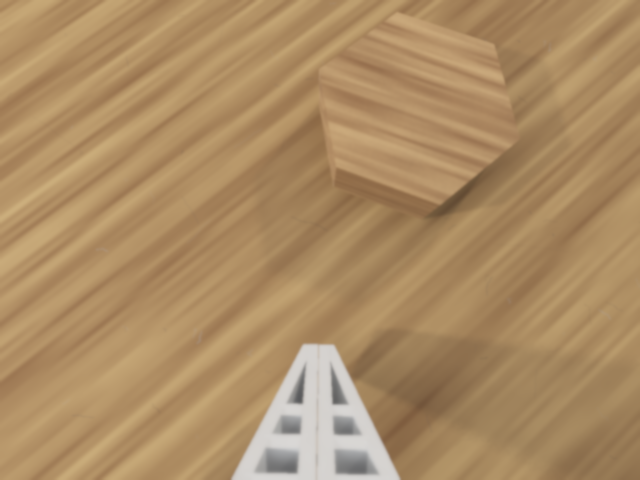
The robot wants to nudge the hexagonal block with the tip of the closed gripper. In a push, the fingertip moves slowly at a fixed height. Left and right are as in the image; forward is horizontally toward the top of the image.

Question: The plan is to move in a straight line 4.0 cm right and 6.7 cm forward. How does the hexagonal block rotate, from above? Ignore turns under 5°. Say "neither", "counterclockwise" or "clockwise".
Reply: counterclockwise

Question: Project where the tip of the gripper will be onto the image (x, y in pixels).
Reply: (445, 144)

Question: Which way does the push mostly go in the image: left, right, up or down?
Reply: up
